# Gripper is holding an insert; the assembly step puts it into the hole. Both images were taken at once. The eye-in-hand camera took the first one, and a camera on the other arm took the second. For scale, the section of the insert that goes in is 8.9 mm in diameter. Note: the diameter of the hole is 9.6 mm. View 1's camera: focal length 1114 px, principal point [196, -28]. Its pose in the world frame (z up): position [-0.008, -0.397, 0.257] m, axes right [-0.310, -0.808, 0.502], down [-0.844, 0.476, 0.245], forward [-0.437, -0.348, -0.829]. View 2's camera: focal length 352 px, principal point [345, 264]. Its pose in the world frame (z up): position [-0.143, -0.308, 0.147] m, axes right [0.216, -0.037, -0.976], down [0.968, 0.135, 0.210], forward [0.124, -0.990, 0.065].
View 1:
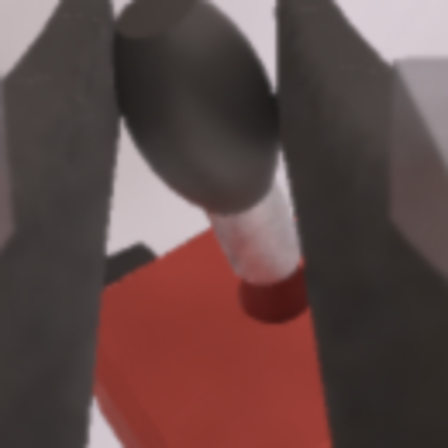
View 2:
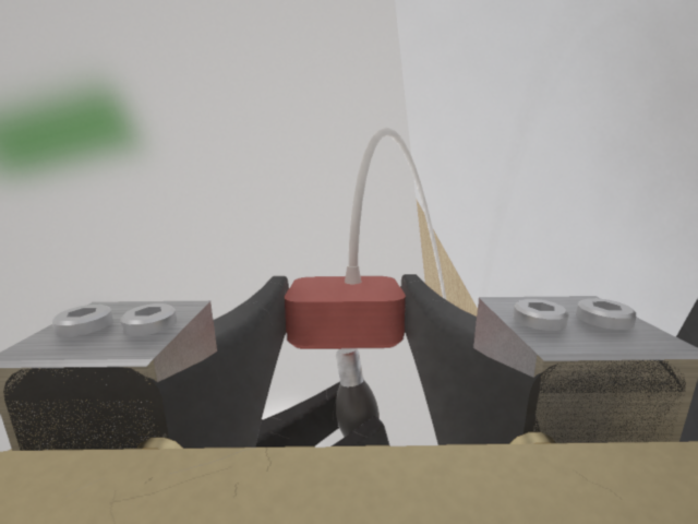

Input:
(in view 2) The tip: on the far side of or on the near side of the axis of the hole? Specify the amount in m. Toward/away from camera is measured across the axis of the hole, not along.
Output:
0.001 m to the near side
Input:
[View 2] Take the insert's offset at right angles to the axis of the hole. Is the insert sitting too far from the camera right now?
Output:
No
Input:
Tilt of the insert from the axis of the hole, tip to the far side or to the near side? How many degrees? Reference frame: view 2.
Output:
8° to the far side
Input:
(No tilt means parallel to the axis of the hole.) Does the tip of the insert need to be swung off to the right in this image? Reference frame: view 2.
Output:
Yes.
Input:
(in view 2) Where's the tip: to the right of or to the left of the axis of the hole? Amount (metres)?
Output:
0.003 m left
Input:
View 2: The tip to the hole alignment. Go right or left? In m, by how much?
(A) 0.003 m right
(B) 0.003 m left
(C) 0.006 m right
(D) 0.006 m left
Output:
A
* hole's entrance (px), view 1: [275, 291]
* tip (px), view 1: [269, 259]
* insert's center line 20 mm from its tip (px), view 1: [212, 134]
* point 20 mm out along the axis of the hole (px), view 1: [256, 179]
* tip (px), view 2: [346, 350]
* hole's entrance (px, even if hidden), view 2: [353, 324]
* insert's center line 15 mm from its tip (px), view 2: [353, 389]
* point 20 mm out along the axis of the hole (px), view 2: [353, 373]
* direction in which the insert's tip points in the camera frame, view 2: [-0.17, -0.98, -0.06]
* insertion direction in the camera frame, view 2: [-0.01, -0.98, -0.19]
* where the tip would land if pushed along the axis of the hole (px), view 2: [346, 325]
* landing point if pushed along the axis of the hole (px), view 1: [278, 310]
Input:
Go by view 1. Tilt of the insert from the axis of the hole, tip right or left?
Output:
right
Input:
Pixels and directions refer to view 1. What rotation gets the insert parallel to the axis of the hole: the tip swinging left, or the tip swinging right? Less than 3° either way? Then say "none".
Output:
left
